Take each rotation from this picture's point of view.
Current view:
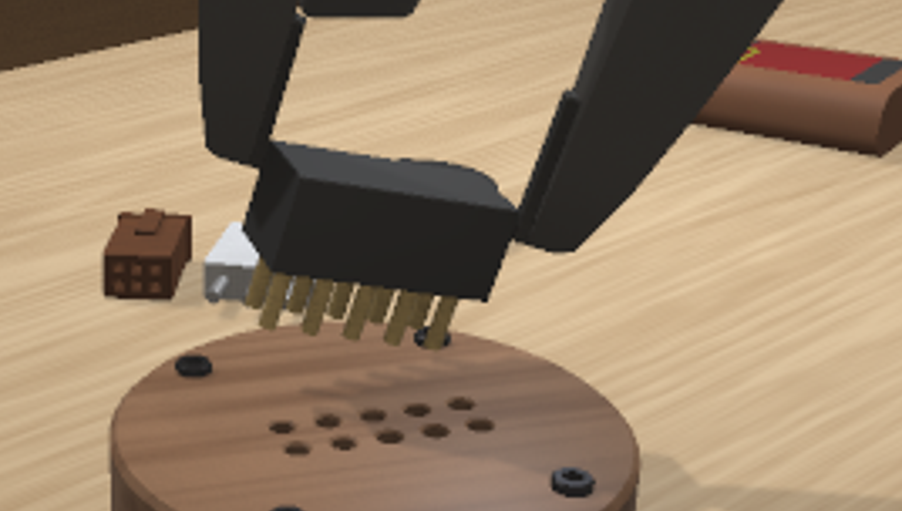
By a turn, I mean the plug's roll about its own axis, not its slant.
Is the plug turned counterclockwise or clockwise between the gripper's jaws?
counterclockwise
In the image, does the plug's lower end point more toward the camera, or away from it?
away
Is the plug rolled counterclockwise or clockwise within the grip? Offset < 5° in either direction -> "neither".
counterclockwise
